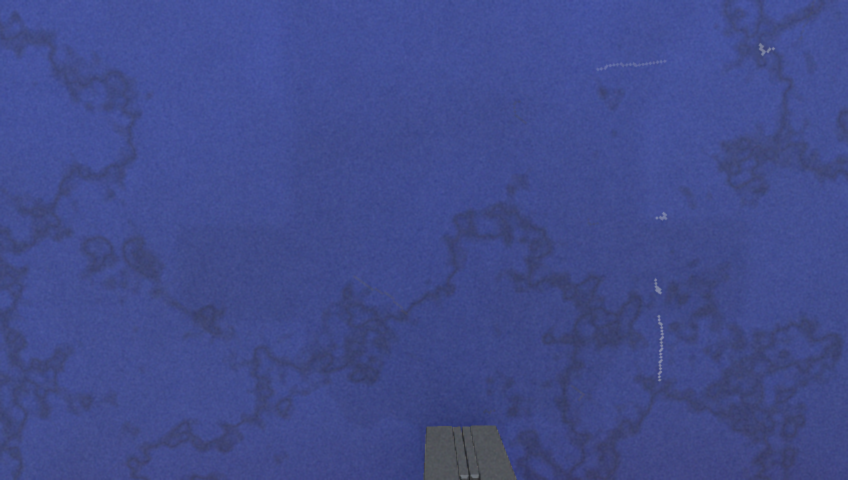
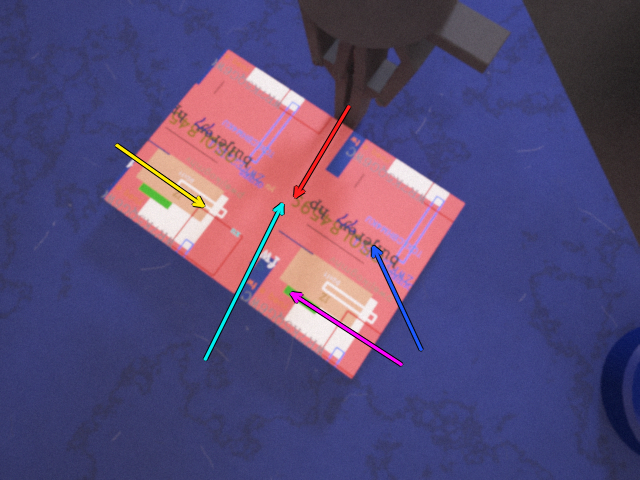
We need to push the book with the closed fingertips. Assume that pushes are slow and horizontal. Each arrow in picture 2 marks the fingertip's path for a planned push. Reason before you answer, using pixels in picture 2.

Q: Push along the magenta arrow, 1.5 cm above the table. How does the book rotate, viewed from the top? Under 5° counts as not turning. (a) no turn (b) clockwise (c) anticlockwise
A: Center of mass: (285, 204)
Path: (401, 364) to (292, 293)
Looking along the push, its line passes 4.7 cm left of the center of mass.
Pushing on the left turns it clockwise.
Answer: b
